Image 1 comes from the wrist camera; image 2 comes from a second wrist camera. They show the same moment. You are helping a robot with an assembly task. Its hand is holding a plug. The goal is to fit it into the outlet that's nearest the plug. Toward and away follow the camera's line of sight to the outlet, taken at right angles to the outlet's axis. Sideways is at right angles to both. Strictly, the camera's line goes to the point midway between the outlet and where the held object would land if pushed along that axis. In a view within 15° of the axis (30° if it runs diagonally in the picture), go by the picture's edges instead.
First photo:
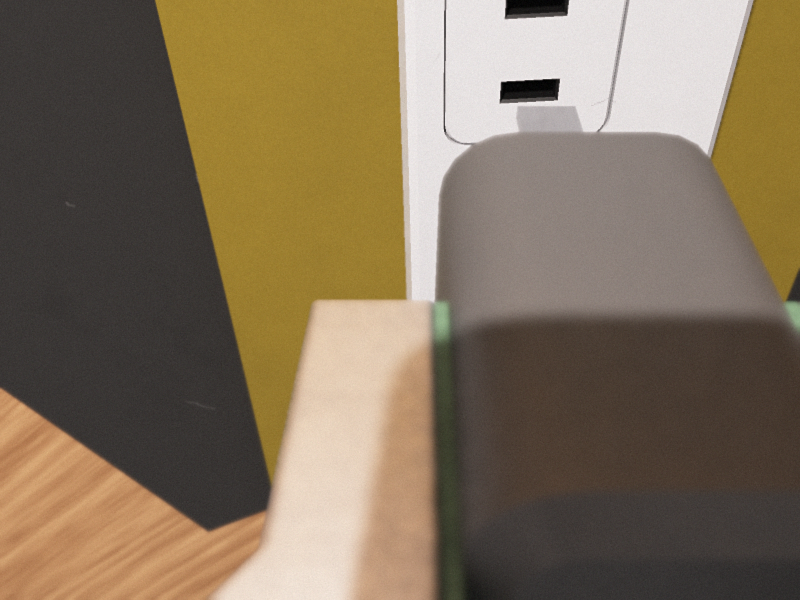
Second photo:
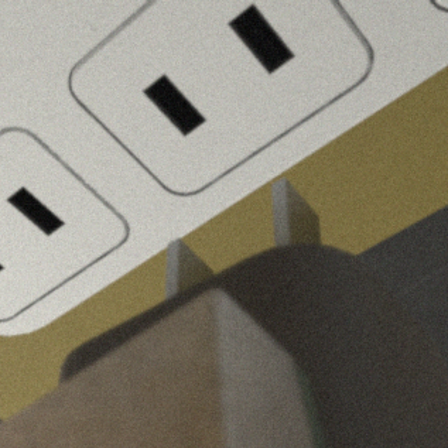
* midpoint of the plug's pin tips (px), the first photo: (538, 159)
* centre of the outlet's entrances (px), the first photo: (533, 49)
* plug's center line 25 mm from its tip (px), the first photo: (572, 305)
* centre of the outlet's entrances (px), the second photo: (216, 74)
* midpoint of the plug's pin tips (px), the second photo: (241, 227)
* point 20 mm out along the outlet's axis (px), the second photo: (218, 175)
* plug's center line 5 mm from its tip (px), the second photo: (241, 262)
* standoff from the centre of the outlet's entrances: 25.3 mm
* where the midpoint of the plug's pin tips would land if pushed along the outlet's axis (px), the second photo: (235, 94)
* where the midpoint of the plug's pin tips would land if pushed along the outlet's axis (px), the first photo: (506, 51)
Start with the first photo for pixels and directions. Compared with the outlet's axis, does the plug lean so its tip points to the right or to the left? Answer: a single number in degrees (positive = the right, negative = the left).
2
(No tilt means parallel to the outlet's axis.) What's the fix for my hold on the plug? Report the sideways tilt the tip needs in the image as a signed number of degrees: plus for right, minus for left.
-2°
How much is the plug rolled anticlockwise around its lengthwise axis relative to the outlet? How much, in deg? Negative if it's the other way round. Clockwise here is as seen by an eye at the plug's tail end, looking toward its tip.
-2
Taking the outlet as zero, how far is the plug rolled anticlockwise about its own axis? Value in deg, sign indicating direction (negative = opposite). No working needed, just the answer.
-2
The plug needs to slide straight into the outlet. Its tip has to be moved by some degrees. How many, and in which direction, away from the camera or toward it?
4 degrees, toward the camera.
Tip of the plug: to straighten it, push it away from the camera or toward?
Toward
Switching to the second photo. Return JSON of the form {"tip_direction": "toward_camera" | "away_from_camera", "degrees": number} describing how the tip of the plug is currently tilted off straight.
{"tip_direction": "toward_camera", "degrees": 4}
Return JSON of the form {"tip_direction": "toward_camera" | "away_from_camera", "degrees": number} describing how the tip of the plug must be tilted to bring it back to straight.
{"tip_direction": "away_from_camera", "degrees": 4}
